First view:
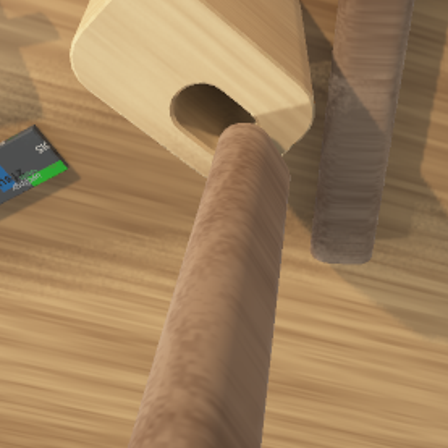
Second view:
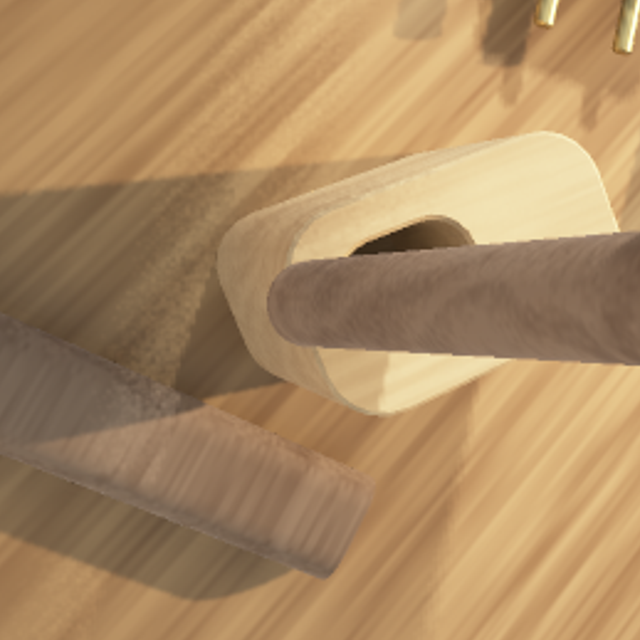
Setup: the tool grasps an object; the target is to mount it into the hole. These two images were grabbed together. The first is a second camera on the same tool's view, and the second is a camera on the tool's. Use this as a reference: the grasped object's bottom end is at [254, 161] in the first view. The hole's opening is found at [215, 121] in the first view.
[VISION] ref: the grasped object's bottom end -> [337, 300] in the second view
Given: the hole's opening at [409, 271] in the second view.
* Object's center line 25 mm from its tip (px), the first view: [243, 217]
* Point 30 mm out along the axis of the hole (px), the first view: [210, 196]
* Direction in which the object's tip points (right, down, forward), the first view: [0.10, -0.43, 0.90]
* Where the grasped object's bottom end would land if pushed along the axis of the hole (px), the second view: [332, 299]
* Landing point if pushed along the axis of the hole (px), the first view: [253, 154]

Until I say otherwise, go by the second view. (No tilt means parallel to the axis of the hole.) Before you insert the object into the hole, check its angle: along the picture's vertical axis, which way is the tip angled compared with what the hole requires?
Down

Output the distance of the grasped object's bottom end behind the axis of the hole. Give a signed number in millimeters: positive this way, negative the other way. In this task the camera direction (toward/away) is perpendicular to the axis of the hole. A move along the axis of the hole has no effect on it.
-11

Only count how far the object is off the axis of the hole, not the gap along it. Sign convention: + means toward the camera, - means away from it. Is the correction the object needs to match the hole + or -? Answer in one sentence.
The correction is -.

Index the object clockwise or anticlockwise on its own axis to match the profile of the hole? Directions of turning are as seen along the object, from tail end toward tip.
Anticlockwise

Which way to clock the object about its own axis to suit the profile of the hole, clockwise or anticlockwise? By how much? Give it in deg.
Anticlockwise, 17°

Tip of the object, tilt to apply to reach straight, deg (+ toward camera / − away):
-7°

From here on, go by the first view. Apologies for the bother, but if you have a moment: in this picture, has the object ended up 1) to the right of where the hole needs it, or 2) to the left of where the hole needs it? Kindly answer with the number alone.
1

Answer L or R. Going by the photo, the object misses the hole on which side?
R

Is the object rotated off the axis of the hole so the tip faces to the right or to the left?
Right

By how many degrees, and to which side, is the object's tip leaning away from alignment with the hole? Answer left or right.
6 degrees, right
